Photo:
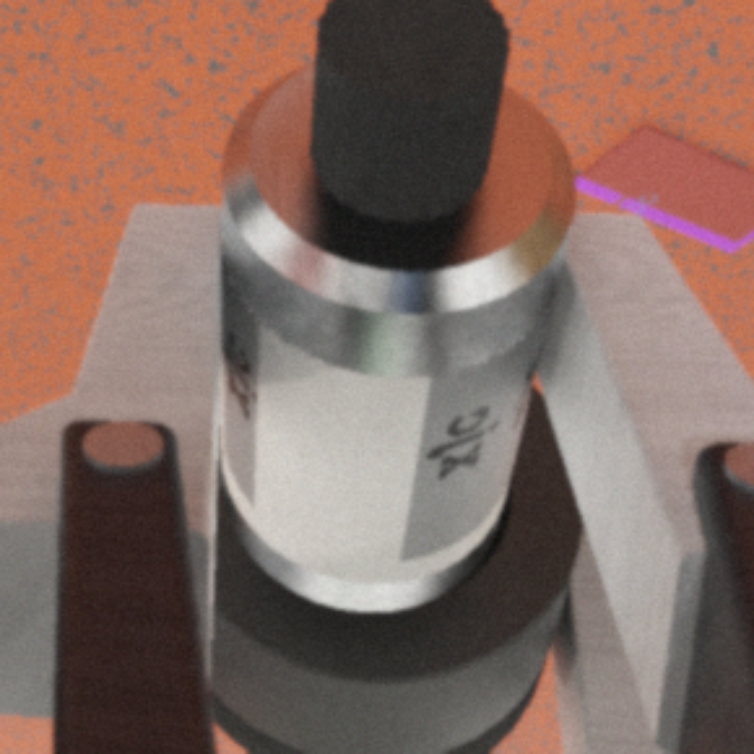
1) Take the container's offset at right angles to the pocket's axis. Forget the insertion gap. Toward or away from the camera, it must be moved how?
Away from the camera
